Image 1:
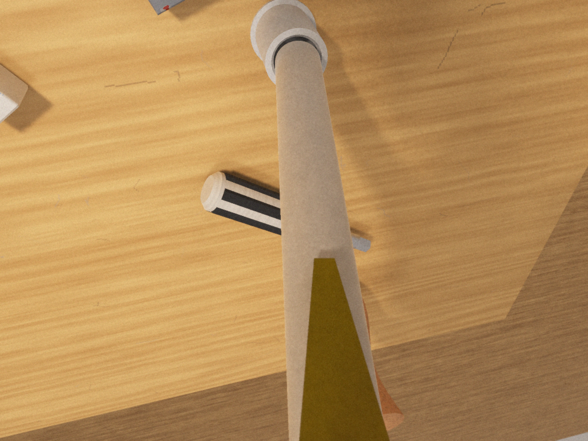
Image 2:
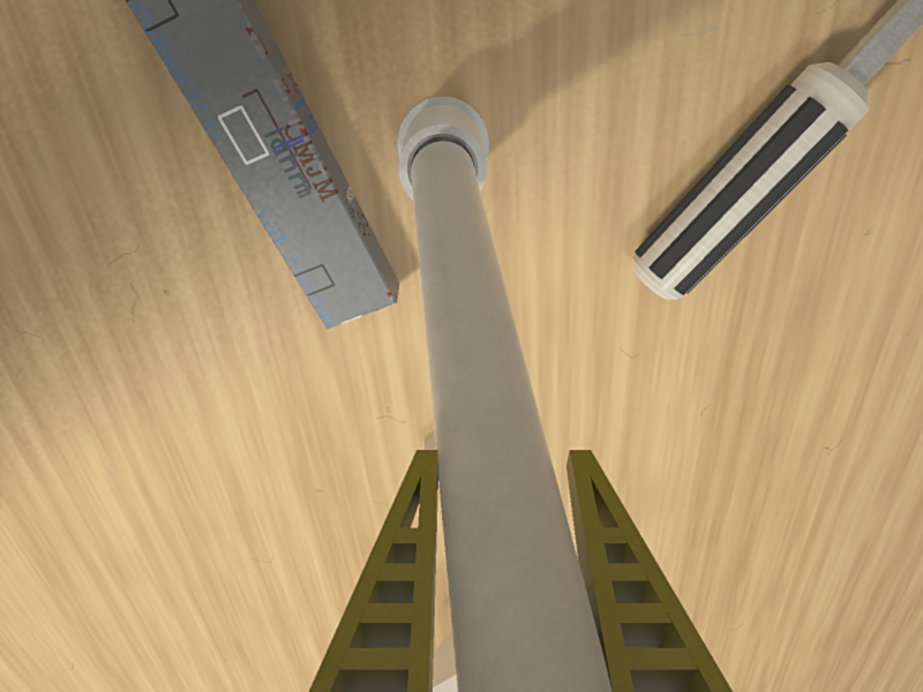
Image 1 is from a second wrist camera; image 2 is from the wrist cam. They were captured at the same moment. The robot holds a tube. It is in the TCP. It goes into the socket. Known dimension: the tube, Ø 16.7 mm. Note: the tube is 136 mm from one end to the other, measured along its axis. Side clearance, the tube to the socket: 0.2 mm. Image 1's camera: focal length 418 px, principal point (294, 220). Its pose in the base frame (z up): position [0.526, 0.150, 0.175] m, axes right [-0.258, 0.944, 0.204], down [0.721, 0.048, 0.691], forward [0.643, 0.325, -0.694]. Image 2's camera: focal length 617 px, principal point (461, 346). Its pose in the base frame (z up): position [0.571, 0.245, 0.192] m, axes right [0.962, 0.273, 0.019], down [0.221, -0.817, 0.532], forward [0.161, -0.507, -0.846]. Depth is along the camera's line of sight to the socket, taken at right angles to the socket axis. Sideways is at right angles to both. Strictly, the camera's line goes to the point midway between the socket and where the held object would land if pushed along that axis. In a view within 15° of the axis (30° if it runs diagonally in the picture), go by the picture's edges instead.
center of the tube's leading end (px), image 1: (297, 62)
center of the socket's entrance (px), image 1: (296, 61)
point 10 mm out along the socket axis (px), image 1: (302, 73)
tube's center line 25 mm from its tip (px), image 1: (301, 102)
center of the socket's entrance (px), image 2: (442, 170)
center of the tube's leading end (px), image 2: (442, 171)
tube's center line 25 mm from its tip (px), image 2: (450, 218)
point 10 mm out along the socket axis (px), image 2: (442, 181)
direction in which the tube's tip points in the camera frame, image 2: [-0.10, -0.66, 0.75]
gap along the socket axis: 1.6 mm
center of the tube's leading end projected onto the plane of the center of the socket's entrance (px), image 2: (442, 170)
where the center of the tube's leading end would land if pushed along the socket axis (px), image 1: (296, 61)
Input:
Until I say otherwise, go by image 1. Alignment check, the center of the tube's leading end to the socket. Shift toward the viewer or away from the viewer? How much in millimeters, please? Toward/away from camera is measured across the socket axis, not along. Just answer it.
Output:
0.0 mm
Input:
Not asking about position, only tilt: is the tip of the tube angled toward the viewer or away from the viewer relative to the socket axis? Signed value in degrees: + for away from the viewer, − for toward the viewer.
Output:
-1
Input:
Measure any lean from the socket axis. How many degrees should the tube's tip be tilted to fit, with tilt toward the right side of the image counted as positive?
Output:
-10°
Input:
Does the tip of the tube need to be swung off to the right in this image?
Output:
No.
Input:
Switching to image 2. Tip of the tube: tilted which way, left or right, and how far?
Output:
5° to the left
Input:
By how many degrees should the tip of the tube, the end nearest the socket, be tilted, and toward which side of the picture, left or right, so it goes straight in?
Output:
5° to the right
